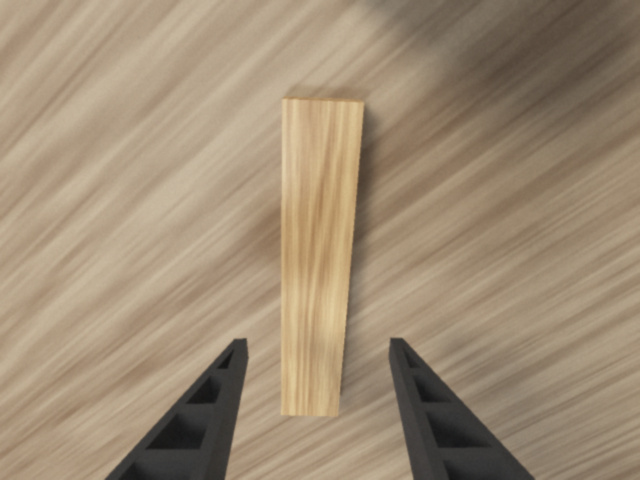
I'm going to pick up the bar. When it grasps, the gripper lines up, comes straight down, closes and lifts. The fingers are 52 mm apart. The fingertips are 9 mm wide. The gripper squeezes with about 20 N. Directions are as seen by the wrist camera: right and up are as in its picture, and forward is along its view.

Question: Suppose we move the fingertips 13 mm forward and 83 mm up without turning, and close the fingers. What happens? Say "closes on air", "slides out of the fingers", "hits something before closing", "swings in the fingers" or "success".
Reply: success

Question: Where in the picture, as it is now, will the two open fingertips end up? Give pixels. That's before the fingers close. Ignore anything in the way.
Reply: [252, 131] and [382, 130]

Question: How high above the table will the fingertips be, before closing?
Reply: 4 mm

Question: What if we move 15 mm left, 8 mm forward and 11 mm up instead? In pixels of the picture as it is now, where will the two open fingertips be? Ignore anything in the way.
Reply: [213, 314] and [347, 313]
